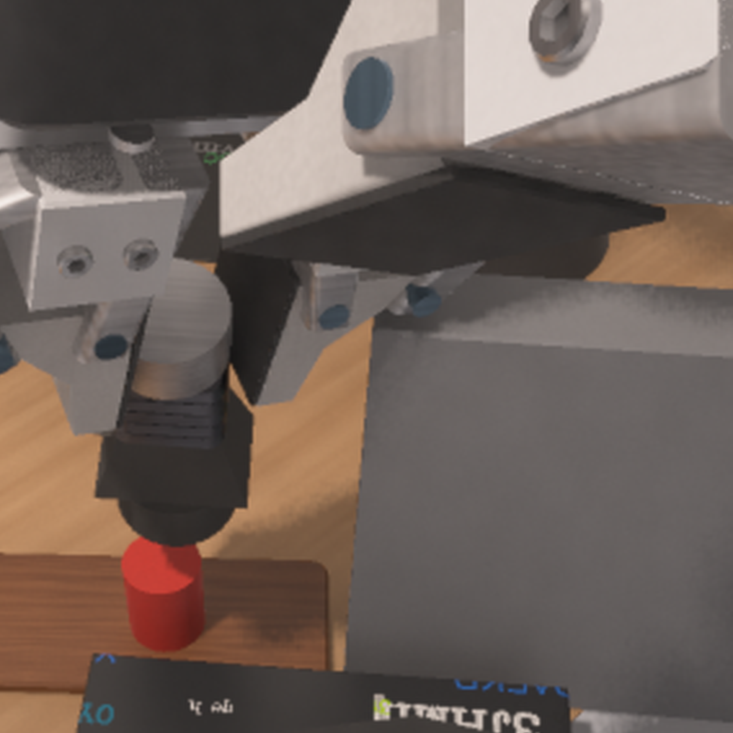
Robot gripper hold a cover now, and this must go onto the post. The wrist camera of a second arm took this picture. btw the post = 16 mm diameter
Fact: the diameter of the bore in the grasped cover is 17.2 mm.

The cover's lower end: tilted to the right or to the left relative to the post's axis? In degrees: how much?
0°
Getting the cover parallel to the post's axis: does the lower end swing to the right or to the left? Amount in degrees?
0°
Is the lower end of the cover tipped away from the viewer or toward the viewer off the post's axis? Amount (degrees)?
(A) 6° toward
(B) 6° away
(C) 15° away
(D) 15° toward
C
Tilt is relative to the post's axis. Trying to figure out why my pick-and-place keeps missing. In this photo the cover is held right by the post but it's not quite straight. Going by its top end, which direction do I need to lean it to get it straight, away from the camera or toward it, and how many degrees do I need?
Away from the camera, 15°
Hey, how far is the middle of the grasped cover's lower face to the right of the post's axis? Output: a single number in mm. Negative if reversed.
4.4
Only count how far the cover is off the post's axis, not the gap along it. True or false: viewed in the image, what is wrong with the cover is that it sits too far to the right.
True
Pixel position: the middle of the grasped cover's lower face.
[177, 491]
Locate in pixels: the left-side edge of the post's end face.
[121, 565]
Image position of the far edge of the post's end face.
[158, 531]
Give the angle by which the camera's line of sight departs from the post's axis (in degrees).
38
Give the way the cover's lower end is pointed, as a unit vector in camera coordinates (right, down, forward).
[-0.02, 0.45, 0.89]
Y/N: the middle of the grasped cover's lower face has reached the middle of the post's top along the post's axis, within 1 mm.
no
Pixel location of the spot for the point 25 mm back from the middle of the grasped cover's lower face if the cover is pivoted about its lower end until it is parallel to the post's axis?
[169, 395]
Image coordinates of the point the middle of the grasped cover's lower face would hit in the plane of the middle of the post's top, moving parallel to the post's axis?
[183, 560]
